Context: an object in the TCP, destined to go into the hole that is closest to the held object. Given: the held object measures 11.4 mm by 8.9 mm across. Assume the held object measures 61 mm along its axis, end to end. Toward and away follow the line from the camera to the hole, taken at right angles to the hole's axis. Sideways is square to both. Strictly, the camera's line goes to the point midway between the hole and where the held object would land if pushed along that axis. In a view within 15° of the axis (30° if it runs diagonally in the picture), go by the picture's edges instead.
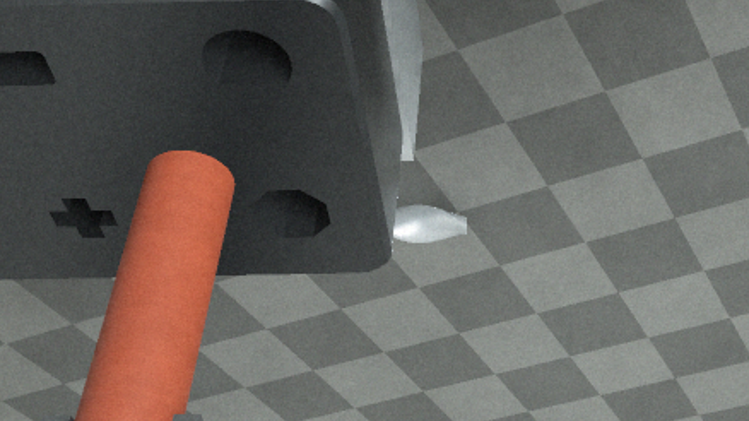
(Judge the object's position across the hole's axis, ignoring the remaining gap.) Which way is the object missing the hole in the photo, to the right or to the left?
It's missing it to the left.
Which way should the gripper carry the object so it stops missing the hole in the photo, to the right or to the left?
It should carry it to the right.
